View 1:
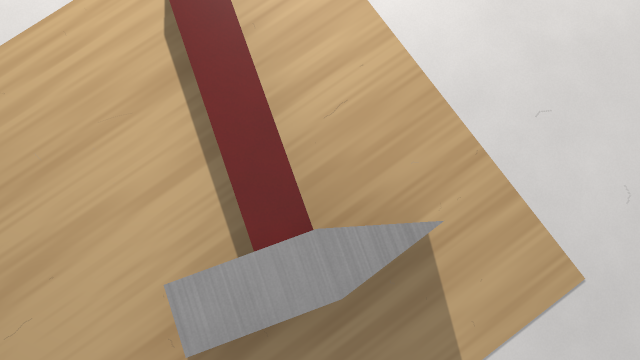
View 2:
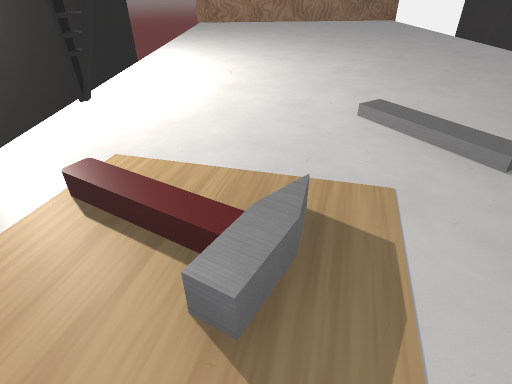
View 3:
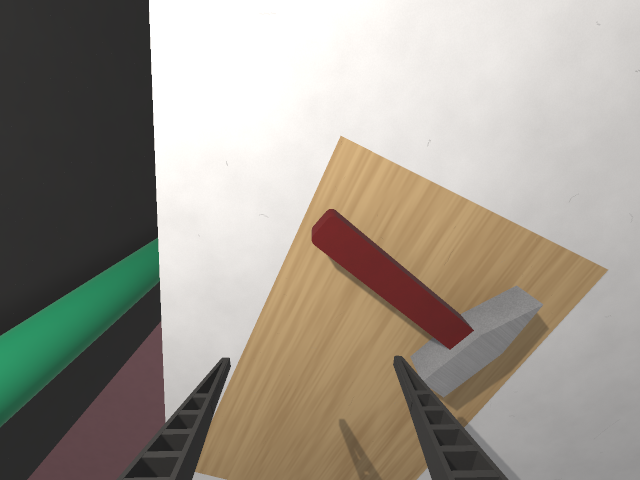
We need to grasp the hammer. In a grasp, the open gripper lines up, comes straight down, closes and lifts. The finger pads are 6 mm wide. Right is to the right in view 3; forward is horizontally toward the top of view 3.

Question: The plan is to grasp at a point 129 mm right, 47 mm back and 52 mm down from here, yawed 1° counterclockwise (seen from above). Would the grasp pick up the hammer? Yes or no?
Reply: No
